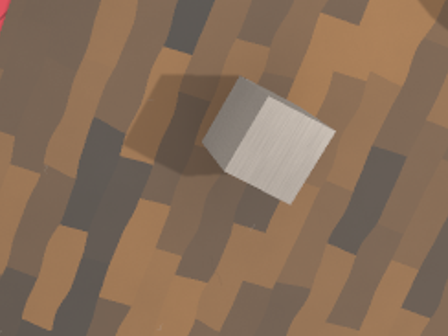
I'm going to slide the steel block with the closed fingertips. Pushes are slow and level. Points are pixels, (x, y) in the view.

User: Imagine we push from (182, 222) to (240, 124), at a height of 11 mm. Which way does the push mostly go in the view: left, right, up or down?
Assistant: up

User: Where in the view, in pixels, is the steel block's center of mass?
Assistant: (264, 137)

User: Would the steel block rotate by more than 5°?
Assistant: Yes.
